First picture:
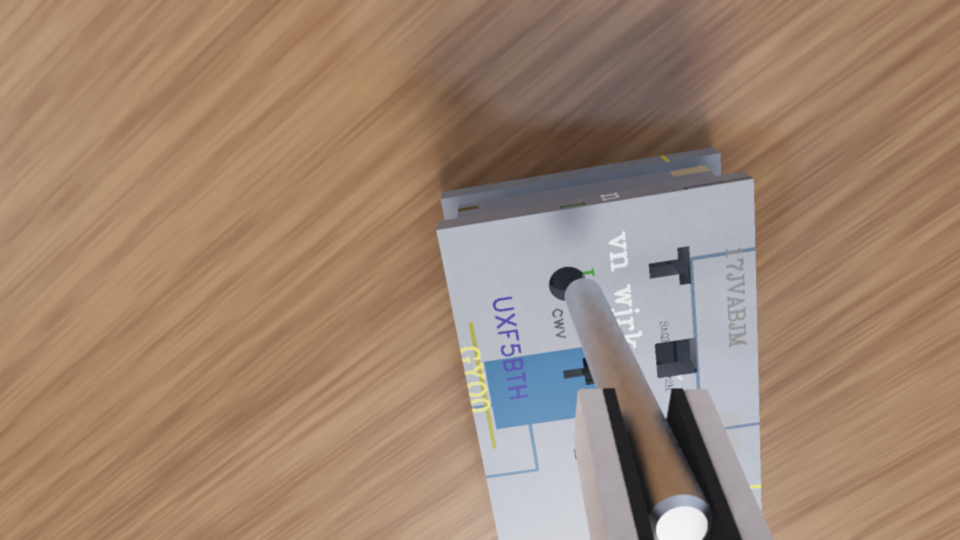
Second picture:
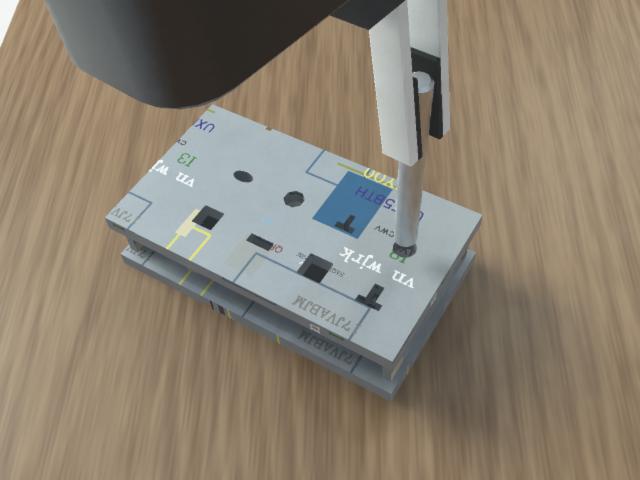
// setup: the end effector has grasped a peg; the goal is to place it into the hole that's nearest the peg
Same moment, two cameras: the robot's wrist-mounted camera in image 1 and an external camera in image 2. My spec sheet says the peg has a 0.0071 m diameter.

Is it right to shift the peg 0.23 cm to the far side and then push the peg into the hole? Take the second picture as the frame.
Not yet. Swing the peg's back end 2.3° to the far side, pivoting on its leading end. Then make that move, and push it straight in.
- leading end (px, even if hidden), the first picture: (582, 294)
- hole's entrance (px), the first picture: (567, 283)
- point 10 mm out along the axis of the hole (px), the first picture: (573, 305)
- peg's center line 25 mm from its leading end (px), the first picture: (608, 353)
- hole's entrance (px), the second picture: (404, 247)
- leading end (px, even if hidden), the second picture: (405, 238)
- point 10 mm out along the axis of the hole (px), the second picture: (405, 228)
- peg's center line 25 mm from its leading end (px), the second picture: (409, 187)
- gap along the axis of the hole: 0.78 cm
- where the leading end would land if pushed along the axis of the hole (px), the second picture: (404, 253)
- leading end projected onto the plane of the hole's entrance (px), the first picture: (577, 277)

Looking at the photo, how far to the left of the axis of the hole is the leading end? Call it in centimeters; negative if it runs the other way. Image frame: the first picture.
-0.22

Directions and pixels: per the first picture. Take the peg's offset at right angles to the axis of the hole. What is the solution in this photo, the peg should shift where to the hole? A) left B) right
A
